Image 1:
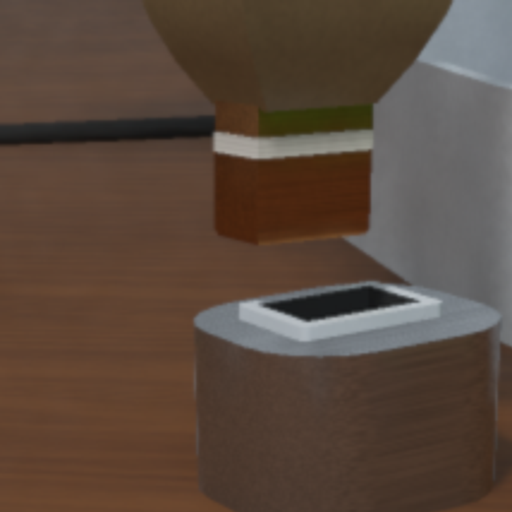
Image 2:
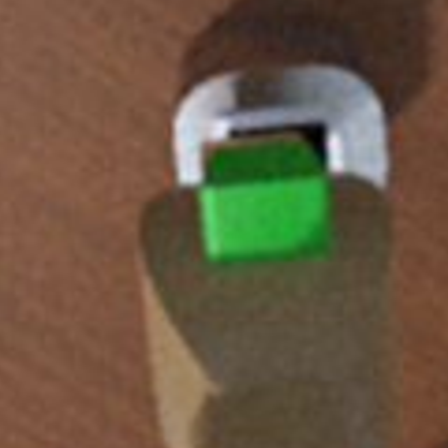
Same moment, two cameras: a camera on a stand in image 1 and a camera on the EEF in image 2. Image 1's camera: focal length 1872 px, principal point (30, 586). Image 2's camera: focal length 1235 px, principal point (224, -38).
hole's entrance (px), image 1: (339, 303)
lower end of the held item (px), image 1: (291, 234)
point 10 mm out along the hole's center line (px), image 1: (340, 207)
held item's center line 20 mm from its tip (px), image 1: (294, 34)
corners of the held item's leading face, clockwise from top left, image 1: (218, 235), (322, 224), (365, 234), (258, 245)
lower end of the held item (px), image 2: (251, 163)
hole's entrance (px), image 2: (278, 154)
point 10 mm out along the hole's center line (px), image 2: (282, 193)
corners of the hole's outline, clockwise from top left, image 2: (224, 130), (326, 120), (332, 179), (231, 188)
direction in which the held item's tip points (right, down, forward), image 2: [-0.04, -0.34, 0.94]
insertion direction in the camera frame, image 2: [-0.01, -0.37, 0.93]
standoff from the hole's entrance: 7 mm
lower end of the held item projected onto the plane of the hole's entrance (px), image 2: (250, 136)
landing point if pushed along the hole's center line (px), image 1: (291, 302)
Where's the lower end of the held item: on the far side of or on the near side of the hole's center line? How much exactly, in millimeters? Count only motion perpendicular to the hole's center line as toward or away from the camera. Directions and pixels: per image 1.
far side, 1 mm
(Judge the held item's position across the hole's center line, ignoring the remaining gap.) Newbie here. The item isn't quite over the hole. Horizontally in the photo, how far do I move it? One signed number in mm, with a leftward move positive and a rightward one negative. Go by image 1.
-5 mm
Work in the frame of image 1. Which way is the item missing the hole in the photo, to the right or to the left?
It's missing it to the left.
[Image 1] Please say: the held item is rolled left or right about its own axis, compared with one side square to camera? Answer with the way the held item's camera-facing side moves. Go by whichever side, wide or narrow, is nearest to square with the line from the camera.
right
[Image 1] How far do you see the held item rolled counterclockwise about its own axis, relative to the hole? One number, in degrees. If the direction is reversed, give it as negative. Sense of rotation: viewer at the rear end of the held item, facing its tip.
-2
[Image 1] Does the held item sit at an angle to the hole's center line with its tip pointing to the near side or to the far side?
near side
